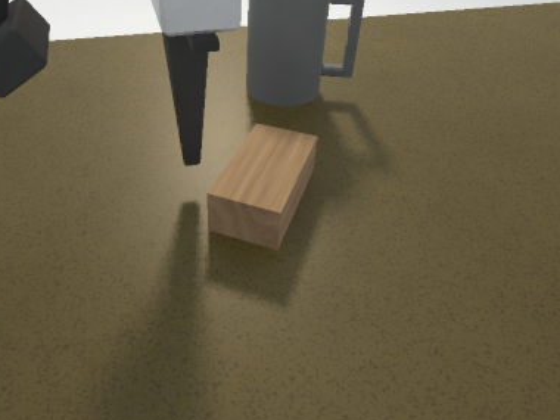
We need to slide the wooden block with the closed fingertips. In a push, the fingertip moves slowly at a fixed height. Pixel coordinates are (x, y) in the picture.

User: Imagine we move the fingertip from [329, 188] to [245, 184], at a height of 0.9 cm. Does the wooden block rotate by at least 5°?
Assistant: Yes.
